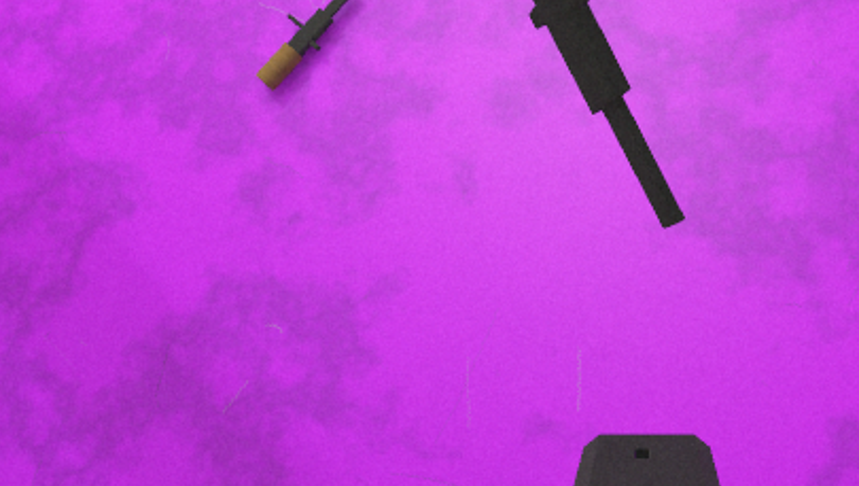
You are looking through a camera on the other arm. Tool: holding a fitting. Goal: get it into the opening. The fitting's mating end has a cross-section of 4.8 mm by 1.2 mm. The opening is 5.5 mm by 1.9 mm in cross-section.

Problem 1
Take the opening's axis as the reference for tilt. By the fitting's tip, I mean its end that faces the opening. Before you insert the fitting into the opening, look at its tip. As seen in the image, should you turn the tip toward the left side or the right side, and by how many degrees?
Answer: The left side, 28 degrees
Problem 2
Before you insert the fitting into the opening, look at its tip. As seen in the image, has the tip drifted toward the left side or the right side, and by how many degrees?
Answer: The right side, 28 degrees
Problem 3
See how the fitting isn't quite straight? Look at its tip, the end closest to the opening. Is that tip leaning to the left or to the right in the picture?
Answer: Right
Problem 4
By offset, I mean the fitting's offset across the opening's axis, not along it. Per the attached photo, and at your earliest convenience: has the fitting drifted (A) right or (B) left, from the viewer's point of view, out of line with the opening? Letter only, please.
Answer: A
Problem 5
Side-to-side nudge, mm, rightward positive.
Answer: -3.8 mm
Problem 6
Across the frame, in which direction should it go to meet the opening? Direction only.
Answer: left
